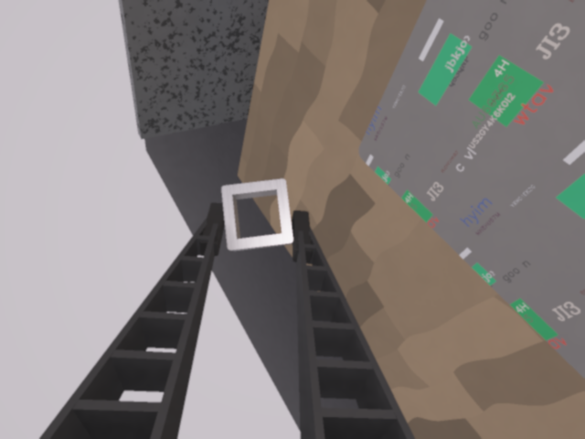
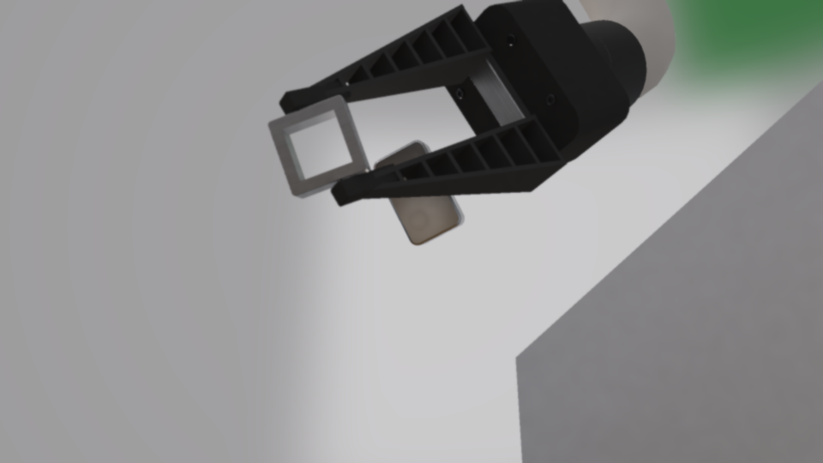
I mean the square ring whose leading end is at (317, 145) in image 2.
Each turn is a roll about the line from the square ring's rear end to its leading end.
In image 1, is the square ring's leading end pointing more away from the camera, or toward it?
Away
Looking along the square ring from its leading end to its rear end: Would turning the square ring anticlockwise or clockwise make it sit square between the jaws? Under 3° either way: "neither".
Anticlockwise
